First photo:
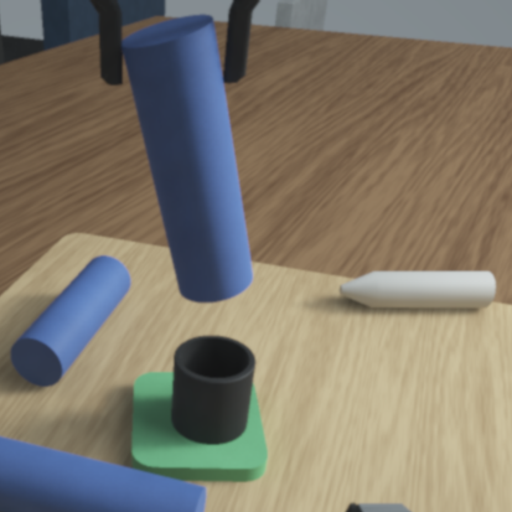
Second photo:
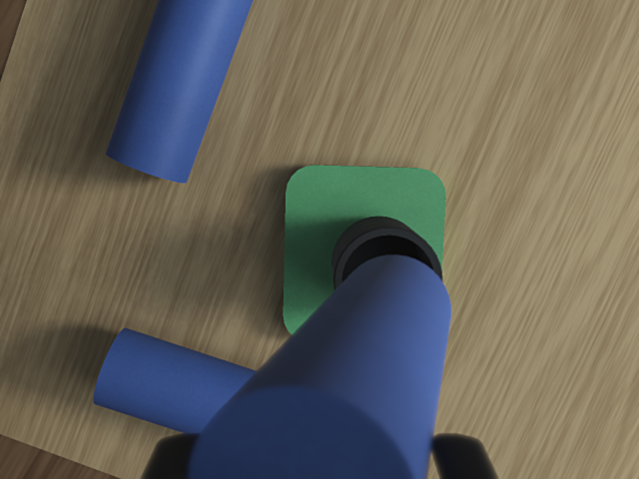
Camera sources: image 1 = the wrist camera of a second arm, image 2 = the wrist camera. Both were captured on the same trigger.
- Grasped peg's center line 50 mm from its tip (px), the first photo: [187, 139]

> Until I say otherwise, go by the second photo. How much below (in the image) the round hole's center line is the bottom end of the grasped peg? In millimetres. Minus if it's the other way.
0
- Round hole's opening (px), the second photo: [388, 281]
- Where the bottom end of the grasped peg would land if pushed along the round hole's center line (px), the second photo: [380, 281]
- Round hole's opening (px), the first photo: [214, 357]
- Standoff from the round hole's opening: 32 mm

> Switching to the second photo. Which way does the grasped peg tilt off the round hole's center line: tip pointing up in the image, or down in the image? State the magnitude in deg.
Up, 1°

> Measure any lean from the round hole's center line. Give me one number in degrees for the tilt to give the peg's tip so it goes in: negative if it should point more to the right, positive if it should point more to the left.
+14°

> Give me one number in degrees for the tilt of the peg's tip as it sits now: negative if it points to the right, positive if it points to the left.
-14°
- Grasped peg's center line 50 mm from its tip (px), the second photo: [352, 393]
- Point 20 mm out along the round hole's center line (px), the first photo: [218, 311]
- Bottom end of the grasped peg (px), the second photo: [394, 310]
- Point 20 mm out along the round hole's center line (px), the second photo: [397, 297]
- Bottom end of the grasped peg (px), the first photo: [215, 281]
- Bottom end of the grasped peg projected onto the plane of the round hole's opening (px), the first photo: [209, 357]

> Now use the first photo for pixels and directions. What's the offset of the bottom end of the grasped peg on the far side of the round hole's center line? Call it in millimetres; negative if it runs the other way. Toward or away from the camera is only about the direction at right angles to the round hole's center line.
-1
